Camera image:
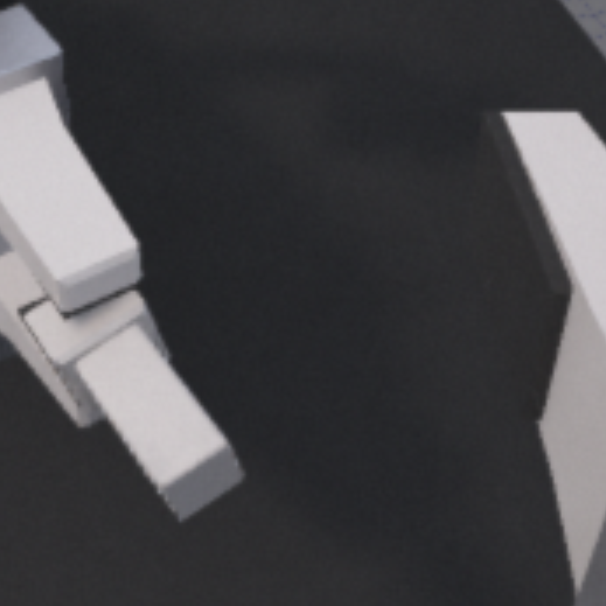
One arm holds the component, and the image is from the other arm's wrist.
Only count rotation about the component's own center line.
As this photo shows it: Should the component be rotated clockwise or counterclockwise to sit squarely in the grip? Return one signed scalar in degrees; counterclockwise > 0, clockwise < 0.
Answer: -14
